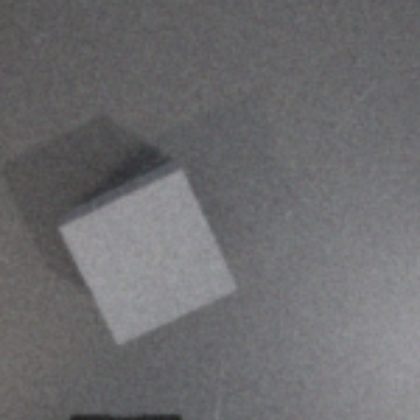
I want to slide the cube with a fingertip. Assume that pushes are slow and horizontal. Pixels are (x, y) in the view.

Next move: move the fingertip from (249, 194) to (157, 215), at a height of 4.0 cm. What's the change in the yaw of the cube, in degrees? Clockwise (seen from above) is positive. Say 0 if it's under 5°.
-24

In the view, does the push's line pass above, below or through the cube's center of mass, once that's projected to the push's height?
Above it

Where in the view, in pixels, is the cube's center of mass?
(147, 247)

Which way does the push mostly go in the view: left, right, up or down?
left
